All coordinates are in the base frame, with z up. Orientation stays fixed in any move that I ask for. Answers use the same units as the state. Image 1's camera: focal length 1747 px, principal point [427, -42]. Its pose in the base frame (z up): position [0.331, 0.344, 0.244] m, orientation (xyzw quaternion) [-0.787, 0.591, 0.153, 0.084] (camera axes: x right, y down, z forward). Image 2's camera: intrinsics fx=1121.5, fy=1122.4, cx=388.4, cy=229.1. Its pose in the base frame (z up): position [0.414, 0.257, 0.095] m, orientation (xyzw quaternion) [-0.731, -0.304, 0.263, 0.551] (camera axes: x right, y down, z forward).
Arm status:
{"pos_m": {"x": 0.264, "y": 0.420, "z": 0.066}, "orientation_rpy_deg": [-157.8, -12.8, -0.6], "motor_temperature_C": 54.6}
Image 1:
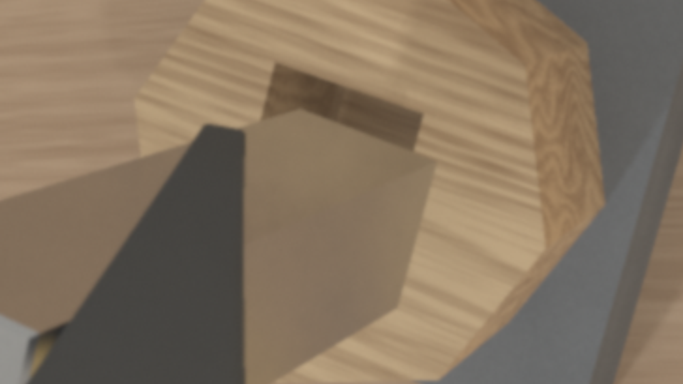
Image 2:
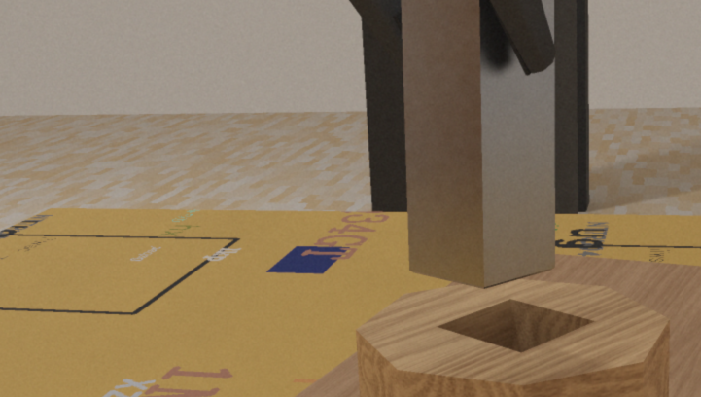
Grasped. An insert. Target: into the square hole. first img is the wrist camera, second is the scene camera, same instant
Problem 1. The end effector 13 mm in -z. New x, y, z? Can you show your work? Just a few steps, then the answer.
Now at {"x": 0.264, "y": 0.420, "z": 0.066}
Move by {"x": 0.000, "y": 0.000, "z": -0.013}
x: 0.264 + 0.000 = 0.264
y: 0.420 + 0.000 = 0.420
z: 0.066 - 0.013 = 0.053
Answer: {"x": 0.264, "y": 0.420, "z": 0.053}
